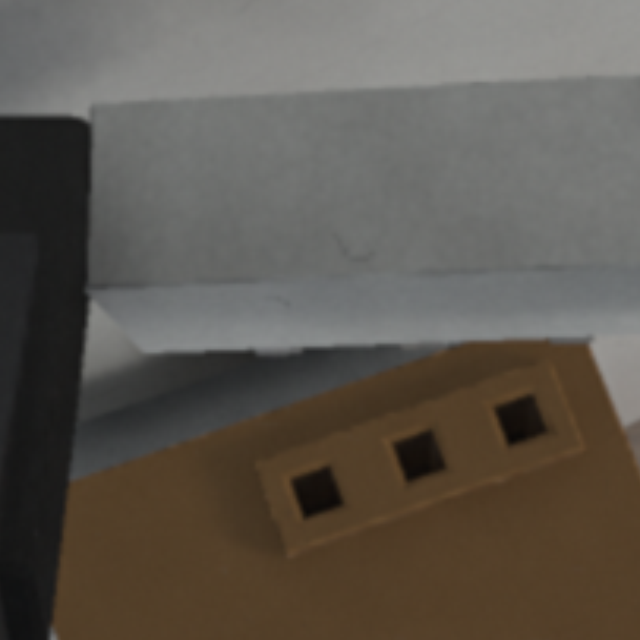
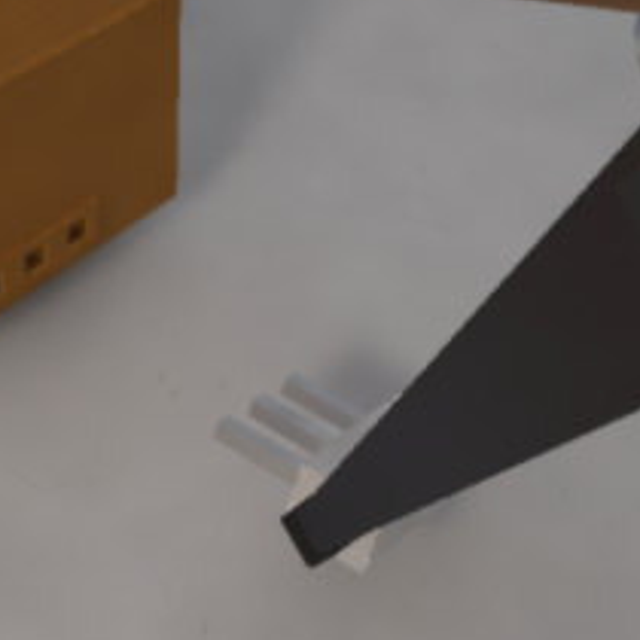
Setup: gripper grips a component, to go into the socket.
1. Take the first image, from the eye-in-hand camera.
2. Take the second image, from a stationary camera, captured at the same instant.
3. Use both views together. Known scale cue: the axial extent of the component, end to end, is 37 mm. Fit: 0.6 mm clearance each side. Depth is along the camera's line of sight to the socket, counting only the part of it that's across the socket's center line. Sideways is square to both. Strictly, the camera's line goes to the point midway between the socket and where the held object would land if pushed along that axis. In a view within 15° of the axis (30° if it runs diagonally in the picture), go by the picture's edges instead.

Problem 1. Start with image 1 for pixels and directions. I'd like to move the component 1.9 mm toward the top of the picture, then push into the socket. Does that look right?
No. Swing the component's tail end 7° to the right, pivoting on its leading end. Turn it 20° anticlockwise, as seen from its tail end. Then make that move, and guide it straight in.
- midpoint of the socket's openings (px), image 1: (419, 454)
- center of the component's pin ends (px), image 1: (424, 327)
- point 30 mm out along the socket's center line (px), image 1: (423, 389)
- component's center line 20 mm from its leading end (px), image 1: (395, 256)
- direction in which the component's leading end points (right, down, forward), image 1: [0.14, 0.27, 0.95]
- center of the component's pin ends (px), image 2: (255, 403)
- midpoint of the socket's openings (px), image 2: (37, 260)
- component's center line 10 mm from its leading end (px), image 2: (298, 429)
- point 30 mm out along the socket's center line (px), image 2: (140, 334)
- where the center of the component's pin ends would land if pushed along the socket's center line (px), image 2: (40, 252)
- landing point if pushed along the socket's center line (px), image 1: (416, 471)
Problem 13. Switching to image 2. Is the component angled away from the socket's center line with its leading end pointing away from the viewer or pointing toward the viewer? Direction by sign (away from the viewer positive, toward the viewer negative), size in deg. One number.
-5
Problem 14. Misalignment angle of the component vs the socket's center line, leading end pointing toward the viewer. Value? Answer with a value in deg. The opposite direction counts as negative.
5
